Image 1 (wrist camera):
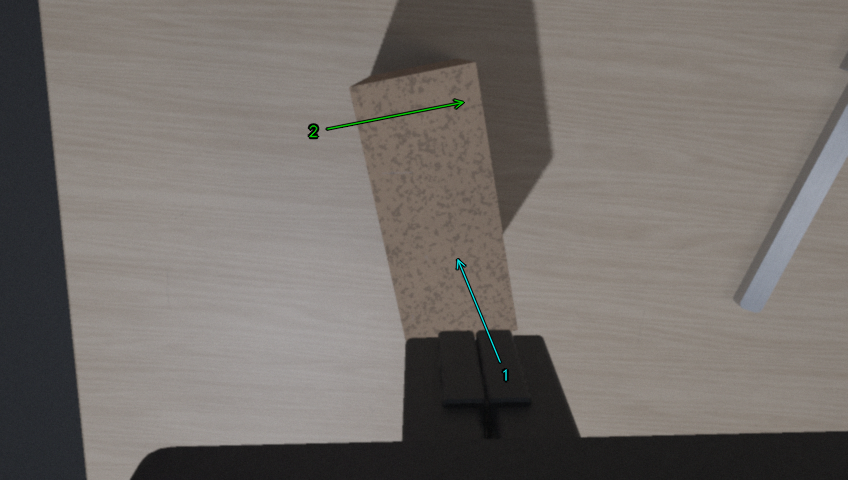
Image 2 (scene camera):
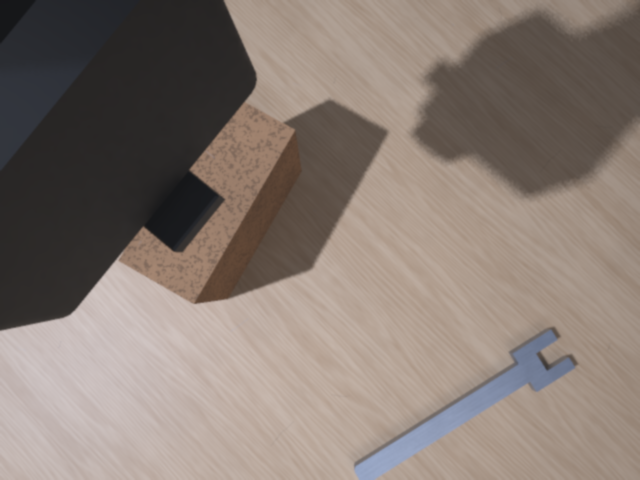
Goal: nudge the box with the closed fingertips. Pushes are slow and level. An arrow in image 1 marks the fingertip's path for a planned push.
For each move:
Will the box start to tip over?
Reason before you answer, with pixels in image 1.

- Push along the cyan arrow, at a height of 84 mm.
Center of mass: [435, 188]
Path: [500, 362] to [458, 260]
The push is 84 mm up, and the edge of the base is 52 mm past the center of mass.
Tipping takes table friction over about 0.6, and most tables have less.
Answer: No
